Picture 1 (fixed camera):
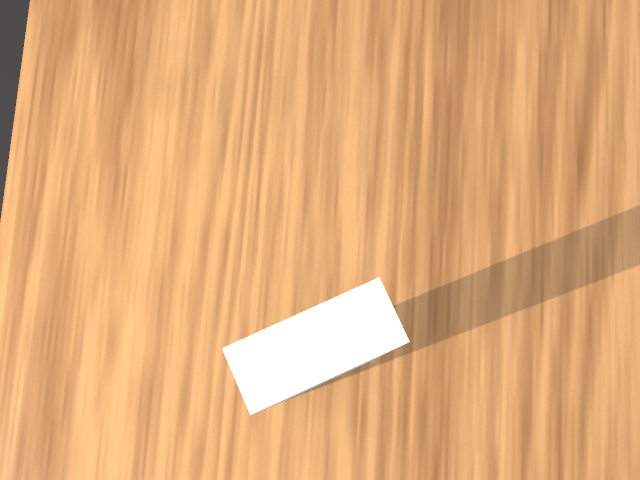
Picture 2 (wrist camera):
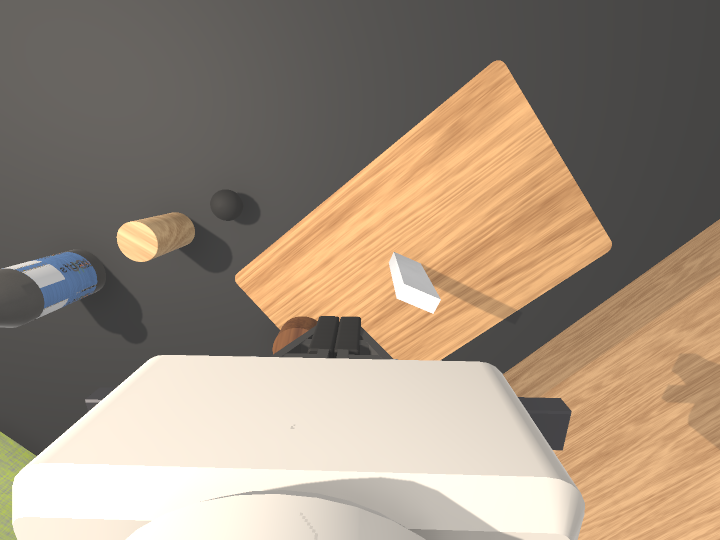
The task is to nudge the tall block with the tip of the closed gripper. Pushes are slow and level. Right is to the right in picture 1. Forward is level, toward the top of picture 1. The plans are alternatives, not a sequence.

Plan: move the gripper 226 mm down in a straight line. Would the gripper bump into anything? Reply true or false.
false

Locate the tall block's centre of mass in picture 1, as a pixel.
[317, 355]

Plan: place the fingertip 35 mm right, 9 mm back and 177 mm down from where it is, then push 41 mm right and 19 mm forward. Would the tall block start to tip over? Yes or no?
Yes

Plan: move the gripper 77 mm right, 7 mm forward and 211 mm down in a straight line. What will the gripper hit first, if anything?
The tall block

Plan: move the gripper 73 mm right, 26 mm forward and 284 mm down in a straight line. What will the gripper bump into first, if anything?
The tall block
